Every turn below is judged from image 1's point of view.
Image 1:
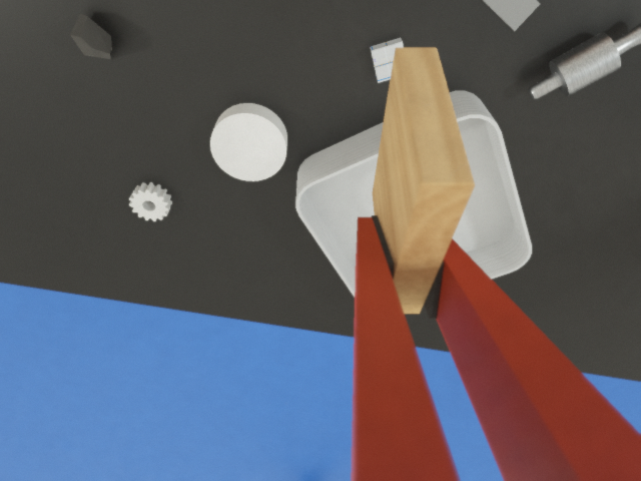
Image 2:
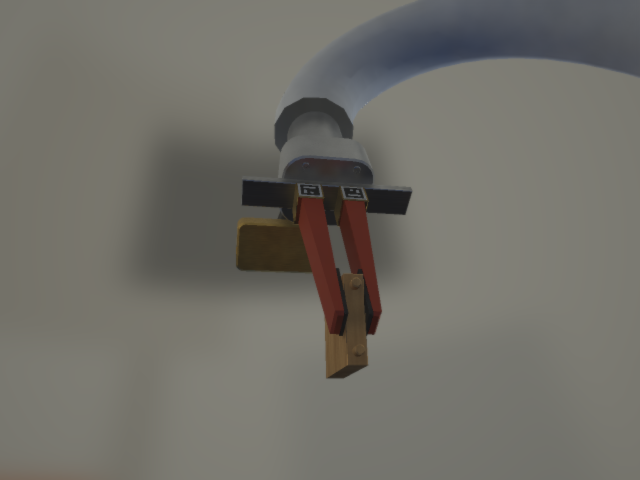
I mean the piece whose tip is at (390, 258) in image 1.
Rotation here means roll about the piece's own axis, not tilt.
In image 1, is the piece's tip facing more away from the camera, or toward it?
Away
